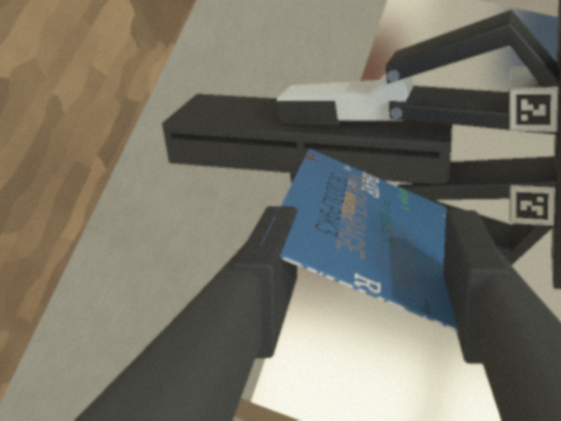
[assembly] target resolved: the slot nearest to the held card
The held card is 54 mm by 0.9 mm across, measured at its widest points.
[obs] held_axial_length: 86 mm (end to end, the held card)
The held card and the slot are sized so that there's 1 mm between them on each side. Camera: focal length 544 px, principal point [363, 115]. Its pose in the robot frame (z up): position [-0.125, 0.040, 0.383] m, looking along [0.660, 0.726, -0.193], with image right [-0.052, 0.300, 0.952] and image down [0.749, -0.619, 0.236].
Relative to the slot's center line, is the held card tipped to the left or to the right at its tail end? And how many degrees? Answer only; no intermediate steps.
4° right
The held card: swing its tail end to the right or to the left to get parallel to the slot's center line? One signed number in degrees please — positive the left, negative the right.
4
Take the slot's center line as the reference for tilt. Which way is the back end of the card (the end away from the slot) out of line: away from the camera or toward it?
Toward it
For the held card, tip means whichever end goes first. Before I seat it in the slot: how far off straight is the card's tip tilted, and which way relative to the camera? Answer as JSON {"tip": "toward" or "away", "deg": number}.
{"tip": "away", "deg": 16}
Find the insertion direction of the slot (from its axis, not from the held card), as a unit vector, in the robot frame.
[0.28, 0.95, -0.11]
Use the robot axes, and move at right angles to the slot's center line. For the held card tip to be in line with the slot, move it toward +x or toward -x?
+x
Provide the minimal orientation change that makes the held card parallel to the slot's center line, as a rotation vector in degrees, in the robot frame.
[6, 0, 15]
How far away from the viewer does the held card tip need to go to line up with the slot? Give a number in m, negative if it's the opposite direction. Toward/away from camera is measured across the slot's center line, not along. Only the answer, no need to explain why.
0.002
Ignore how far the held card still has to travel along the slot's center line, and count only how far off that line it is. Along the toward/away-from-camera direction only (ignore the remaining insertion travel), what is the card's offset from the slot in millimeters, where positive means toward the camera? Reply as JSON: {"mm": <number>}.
{"mm": 2}
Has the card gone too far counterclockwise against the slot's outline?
No
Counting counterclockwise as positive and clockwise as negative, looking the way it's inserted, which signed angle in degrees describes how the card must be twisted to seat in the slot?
23°
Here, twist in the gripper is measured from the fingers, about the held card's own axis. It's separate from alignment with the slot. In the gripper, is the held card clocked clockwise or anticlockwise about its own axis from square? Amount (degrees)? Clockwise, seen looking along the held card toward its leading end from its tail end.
23° clockwise
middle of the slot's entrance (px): [369, 150]
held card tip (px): [377, 179]
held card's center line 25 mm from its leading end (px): [377, 201]
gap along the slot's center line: 0.023 m
